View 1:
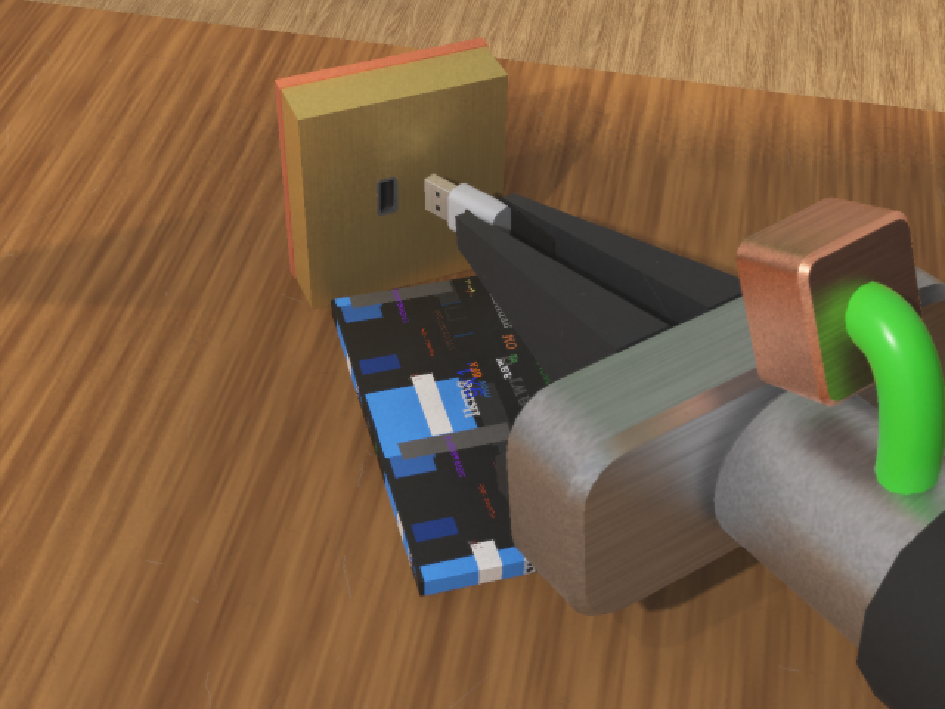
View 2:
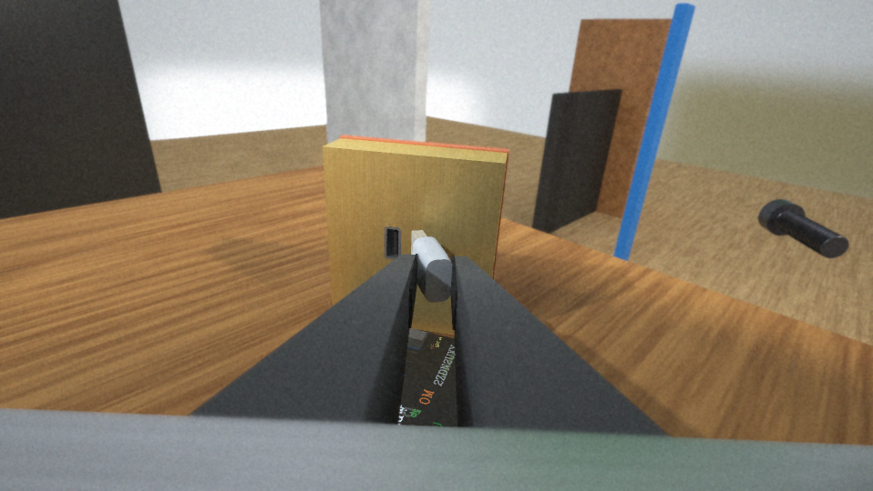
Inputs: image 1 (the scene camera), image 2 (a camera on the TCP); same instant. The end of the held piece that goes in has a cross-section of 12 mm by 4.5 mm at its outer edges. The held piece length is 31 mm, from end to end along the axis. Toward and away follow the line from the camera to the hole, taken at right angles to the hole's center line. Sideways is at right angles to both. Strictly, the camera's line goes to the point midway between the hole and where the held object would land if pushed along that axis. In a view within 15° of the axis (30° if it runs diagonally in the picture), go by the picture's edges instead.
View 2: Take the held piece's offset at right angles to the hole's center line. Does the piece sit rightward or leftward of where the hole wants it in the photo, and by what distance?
Rightward, 11.9 mm
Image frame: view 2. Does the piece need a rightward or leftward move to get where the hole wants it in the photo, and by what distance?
Leftward, 11.9 mm
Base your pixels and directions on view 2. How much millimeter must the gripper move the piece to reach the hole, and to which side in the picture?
11.9 mm to the left
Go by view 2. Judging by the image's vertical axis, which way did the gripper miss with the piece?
Up
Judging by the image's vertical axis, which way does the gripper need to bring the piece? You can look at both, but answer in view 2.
Down
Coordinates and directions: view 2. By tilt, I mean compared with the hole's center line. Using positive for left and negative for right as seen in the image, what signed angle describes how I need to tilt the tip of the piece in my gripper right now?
-26°
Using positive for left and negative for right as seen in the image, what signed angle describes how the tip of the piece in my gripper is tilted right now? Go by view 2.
26°
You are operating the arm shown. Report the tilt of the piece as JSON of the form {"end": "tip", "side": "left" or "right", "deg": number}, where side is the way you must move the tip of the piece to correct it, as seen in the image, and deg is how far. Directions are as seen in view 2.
{"end": "tip", "side": "right", "deg": 26}
